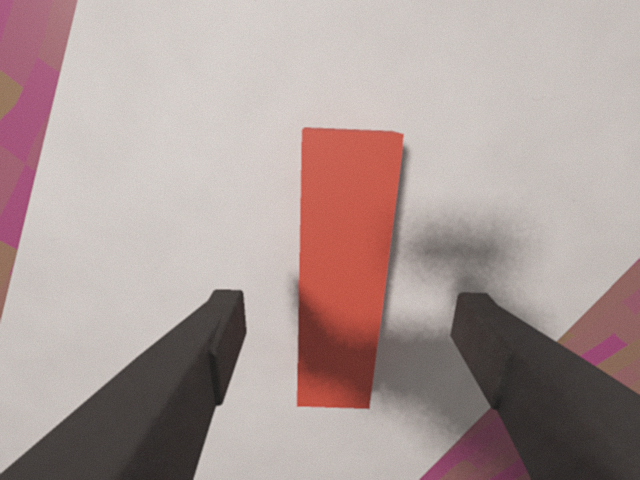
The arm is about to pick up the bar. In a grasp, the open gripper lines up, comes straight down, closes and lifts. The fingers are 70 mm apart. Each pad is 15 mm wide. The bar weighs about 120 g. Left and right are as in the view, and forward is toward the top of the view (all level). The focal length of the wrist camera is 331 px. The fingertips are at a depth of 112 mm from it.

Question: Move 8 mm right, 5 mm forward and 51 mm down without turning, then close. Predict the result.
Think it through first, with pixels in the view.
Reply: Open fingertips: (285, 242) and (432, 244)
Their height above the table: 11 mm
Way in: clear.
The fingers overlap it by 12 mm from their tips.
Width at the pads: 40 mm
Once gripped, the pads press on it about 5° from head-on.
Weight: about 120 g
Center of mass: (340, 281), 20 mm horizontally from the middle of where it's gripped
The pads can hold that.
Answer: It's held firmly, and lifts cleanly.
